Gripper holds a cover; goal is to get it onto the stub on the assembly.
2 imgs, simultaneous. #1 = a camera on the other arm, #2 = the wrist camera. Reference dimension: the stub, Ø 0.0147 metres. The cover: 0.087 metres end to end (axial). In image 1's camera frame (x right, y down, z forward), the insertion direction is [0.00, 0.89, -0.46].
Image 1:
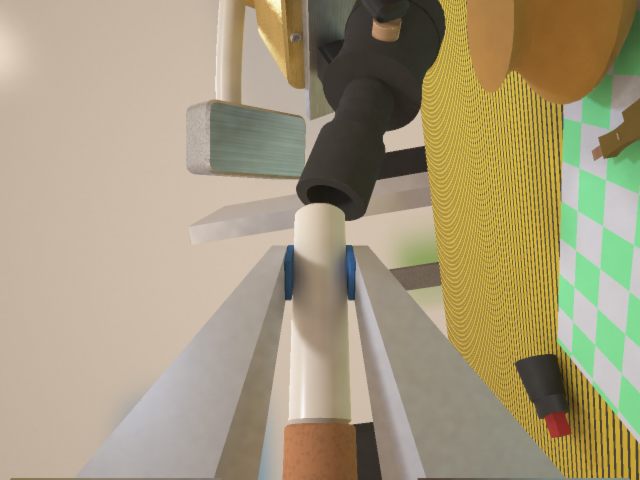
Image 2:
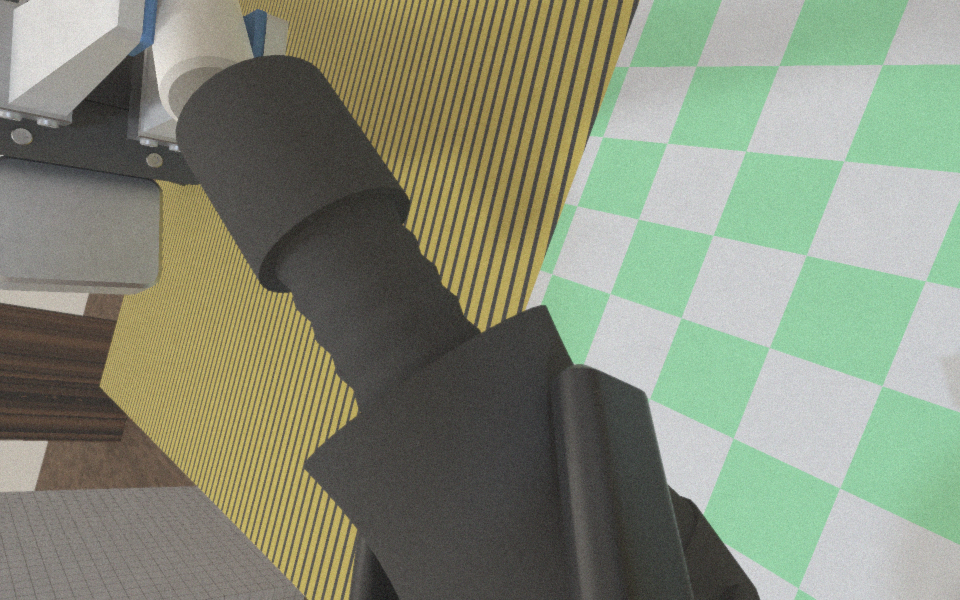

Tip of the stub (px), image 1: (320,214)
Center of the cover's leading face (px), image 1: (330,200)
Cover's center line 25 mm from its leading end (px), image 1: (353,141)
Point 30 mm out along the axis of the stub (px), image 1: (320,134)
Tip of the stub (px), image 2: (214,101)
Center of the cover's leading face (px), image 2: (256,117)
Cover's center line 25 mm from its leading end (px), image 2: (344,252)
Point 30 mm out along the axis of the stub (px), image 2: (247,257)
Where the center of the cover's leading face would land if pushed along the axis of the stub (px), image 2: (247,80)
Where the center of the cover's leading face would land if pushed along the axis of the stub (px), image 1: (330,223)

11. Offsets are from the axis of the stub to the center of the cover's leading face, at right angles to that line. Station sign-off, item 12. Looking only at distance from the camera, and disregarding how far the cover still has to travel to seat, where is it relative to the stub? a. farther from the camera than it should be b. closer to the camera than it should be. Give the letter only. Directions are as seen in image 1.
a

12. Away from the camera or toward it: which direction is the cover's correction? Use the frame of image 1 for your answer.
Toward the camera.

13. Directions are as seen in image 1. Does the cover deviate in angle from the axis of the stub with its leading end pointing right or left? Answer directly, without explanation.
Left

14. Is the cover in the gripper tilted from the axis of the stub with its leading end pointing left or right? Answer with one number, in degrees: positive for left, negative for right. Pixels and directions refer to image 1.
19
